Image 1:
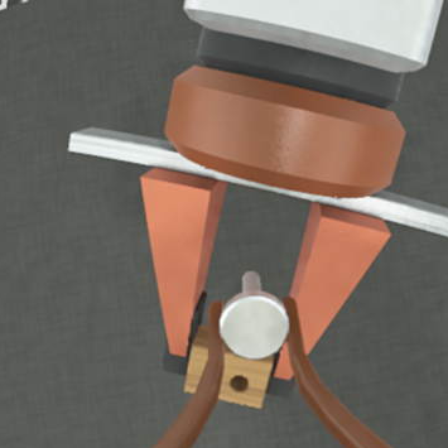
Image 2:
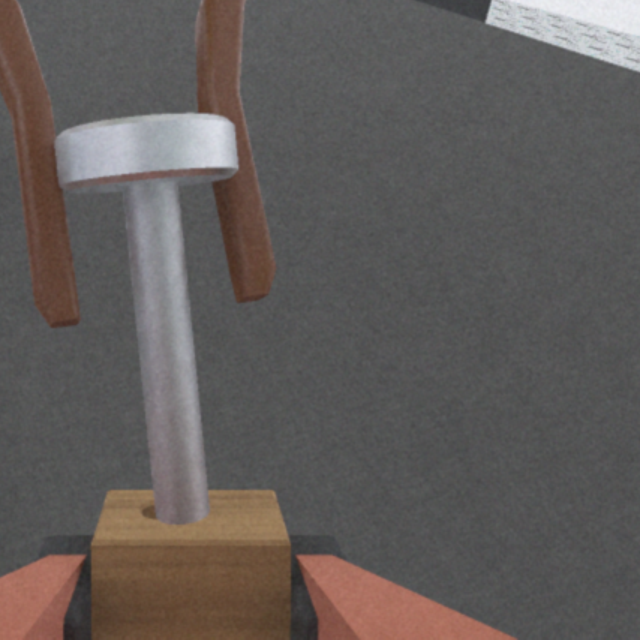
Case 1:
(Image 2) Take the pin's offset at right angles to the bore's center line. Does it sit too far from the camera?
No.
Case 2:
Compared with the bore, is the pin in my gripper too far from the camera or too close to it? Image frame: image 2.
It's too close to the camera.
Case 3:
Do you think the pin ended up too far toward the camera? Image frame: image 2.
Yes
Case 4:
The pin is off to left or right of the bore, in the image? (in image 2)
Right
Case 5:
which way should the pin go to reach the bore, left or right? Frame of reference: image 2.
left
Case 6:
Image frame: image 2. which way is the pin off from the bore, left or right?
right
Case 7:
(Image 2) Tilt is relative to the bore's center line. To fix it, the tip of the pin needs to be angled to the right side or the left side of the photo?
It needs to be angled to the left side.
